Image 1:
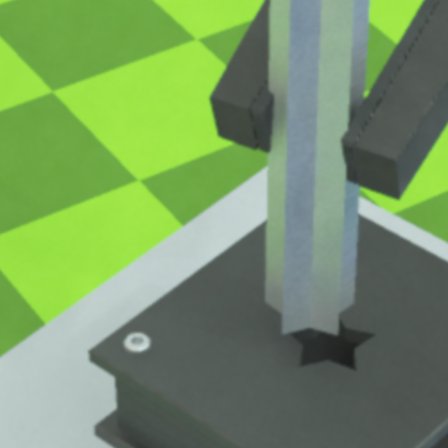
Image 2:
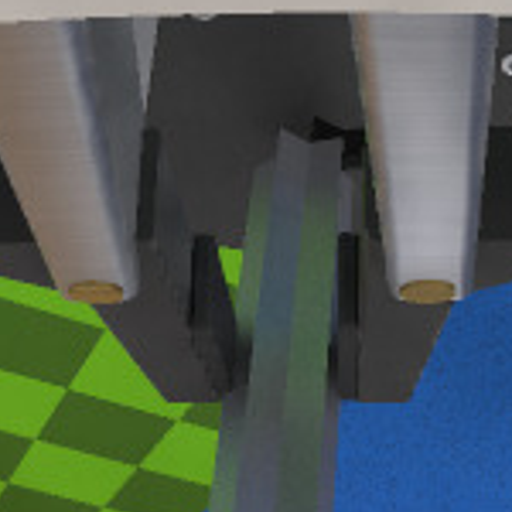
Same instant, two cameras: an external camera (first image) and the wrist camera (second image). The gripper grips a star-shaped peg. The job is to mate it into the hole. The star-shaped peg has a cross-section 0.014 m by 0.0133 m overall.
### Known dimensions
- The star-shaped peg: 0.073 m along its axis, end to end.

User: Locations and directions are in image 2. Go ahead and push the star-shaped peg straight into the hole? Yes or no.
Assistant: No. Swing the star-shaped peg's rear end 2° right and 4° to the far side, pivoting on its tip. Twist it 4° clockwise, as seen from its rear end. Shift the star-shaped peg 0.4 cm right and 0.1 cm to the far side. Then guide it straight in.
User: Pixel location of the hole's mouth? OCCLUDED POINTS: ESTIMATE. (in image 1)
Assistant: (329, 341)
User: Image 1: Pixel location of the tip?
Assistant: (309, 311)
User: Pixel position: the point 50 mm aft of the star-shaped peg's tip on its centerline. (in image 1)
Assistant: (319, 30)
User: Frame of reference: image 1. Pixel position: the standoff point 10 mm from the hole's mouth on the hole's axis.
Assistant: (331, 294)
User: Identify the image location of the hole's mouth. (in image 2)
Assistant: (336, 150)
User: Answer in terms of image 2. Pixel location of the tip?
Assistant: (306, 164)
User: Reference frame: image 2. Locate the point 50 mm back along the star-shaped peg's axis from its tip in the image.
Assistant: (276, 470)
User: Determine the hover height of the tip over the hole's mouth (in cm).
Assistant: 0.4 cm
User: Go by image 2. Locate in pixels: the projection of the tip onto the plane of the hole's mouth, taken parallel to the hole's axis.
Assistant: (307, 144)
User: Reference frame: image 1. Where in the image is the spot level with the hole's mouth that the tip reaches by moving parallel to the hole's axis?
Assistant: (309, 328)
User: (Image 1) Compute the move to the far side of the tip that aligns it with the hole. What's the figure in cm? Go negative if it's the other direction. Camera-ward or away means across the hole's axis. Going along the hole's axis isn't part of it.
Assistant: -0.3
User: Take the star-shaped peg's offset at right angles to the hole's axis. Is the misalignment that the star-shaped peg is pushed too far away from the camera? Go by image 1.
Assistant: Yes
